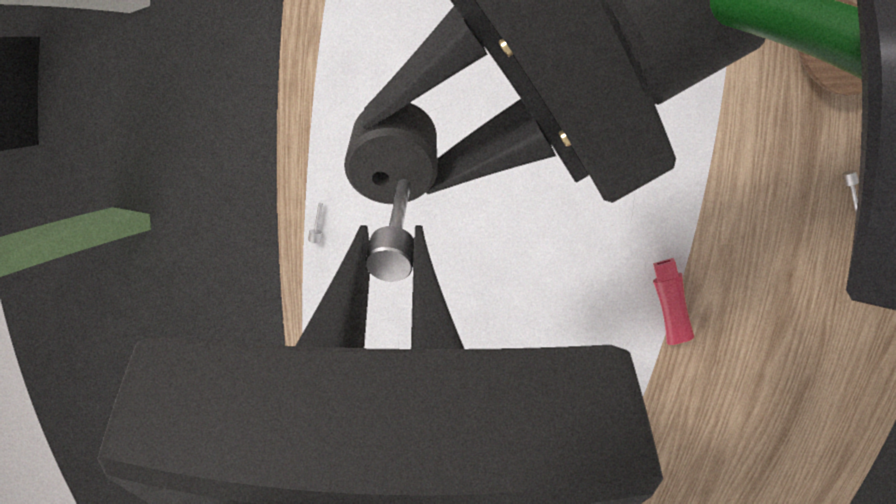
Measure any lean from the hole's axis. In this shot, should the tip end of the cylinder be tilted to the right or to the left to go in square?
It should be tilted to the left.
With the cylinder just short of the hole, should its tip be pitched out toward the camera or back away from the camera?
Out toward the camera
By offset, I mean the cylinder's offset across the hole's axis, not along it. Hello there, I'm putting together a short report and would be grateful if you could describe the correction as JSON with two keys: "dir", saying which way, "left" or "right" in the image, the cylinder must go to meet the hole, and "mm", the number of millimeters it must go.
{"dir": "left", "mm": 7.8}
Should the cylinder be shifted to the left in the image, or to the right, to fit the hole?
It should be shifted to the left.
